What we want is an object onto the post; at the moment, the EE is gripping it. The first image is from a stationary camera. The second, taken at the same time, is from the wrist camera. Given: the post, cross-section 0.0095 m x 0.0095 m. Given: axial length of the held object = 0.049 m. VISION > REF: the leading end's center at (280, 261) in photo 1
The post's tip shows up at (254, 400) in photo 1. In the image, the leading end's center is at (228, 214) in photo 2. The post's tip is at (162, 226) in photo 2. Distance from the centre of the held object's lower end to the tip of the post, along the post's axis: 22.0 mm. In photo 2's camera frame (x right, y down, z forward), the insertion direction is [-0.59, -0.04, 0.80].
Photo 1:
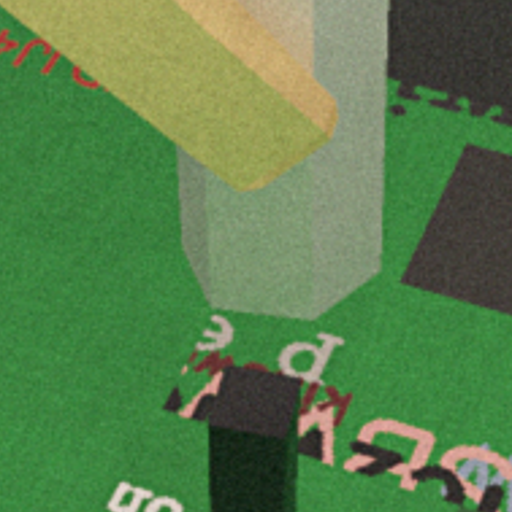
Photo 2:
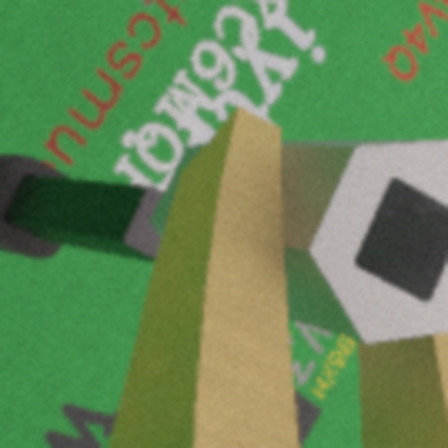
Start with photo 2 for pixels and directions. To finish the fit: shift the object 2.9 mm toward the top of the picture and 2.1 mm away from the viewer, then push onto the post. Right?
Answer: No. That move goes the wrong way. Swing the object's tail end 9 deg away from the viewer, pivoting on its leading end. Move the object 2.9 mm toward the bottom of the picture and 2.1 mm away from the viewer. Then guide it straight on.
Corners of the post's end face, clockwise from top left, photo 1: (224, 364), (302, 377), (285, 438), (206, 424)
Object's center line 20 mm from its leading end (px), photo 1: (277, 110)
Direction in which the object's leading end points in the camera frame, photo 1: [0.07, 0.76, 0.65]
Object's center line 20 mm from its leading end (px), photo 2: (290, 223)
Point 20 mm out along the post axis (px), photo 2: (231, 236)
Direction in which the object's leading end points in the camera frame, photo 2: [-0.45, -0.03, 0.89]
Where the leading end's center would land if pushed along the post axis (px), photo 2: (152, 205)
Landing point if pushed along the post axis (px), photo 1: (277, 385)

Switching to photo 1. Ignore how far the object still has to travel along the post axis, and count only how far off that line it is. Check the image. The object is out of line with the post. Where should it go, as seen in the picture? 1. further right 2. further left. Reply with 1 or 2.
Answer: 2

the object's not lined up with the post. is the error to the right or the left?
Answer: to the right
